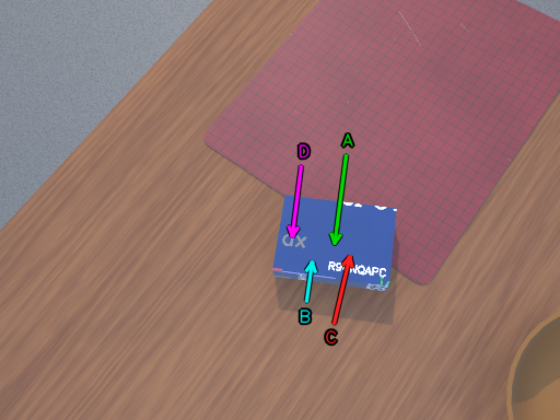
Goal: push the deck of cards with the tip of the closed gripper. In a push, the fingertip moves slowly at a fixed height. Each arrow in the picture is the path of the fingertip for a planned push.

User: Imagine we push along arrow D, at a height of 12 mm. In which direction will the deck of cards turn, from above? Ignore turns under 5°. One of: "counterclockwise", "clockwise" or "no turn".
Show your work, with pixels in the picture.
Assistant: The push goes from [301, 166] to [292, 236].
In the picture, it goes mostly down.
The center of mass is at [334, 242].
The push's line passes left of the center of mass.
Pushing down, left of the center of mass, turns it counterclockwise.
Answer: counterclockwise
